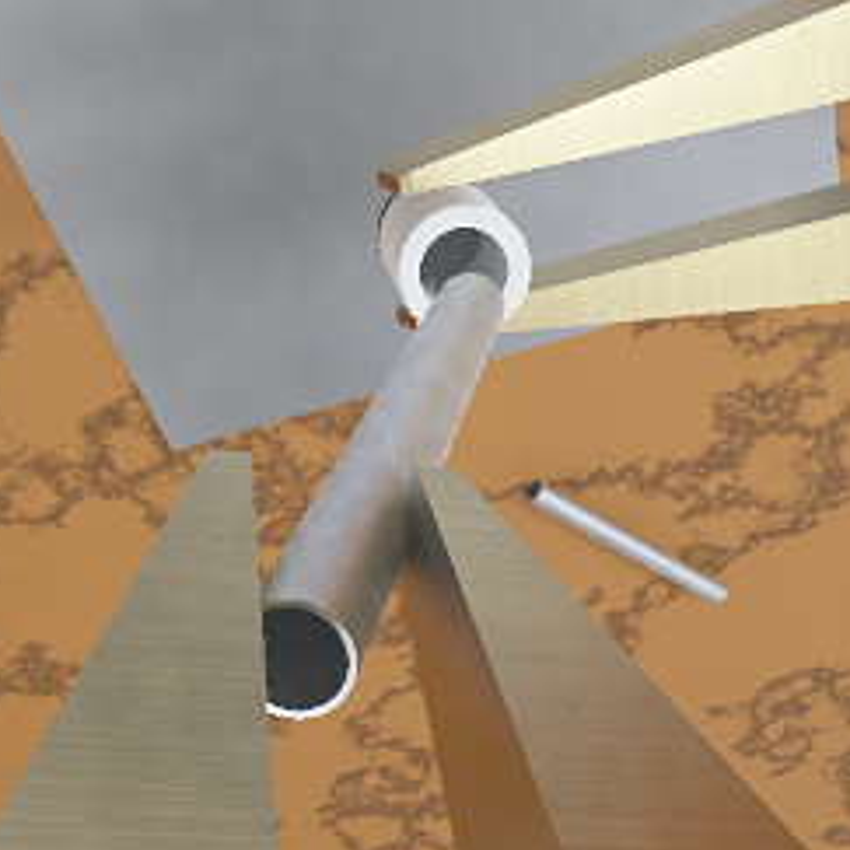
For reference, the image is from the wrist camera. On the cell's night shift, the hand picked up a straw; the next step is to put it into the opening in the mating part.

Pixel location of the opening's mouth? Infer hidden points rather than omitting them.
(464, 271)
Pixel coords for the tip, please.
(470, 307)
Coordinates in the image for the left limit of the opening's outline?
(419, 273)
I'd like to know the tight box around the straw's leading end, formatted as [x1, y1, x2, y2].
[435, 273, 505, 341]
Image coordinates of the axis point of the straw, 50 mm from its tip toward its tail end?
(421, 404)
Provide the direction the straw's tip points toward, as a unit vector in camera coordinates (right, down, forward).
[0.15, -0.33, 0.93]
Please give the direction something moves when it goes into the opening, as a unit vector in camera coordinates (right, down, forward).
[-0.11, -0.32, 0.94]
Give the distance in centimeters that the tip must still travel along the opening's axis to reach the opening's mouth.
Unclear from nearly end-on: roughly 0.8 to 3.6 cm. A side view would help.
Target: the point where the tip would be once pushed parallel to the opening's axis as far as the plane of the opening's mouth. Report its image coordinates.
(448, 272)
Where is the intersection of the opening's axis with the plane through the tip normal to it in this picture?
(487, 306)
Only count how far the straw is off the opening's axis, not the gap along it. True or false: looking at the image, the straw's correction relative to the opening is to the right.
True
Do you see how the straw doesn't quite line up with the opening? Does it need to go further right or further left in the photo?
It needs to go further right.
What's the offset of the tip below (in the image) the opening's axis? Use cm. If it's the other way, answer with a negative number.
0.0
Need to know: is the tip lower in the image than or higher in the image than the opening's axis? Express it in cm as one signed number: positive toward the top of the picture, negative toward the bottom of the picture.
0.0
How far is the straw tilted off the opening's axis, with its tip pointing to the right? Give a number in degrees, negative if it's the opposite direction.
15
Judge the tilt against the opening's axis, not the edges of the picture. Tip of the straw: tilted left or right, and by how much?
Right by 15°
